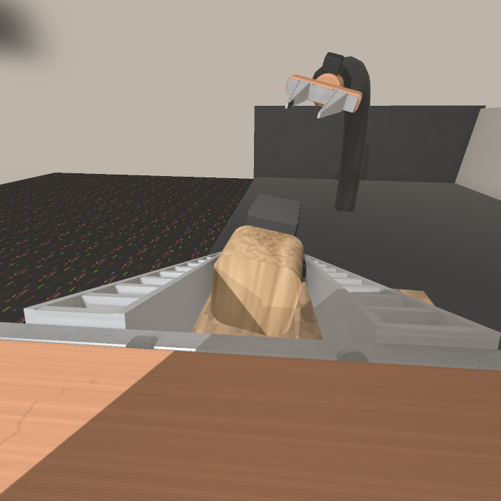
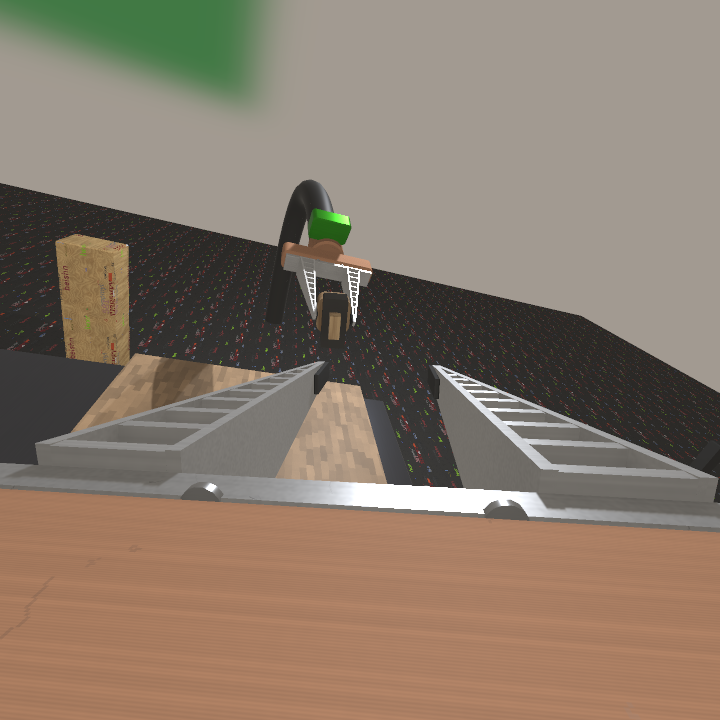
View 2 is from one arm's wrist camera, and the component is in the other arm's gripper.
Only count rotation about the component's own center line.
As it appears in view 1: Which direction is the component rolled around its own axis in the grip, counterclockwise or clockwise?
clockwise
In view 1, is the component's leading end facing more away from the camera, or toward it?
away
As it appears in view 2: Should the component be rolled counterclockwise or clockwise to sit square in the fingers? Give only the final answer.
clockwise
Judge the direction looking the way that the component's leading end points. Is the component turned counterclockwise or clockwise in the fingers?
clockwise
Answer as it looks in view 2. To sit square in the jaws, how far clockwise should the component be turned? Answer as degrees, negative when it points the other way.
9
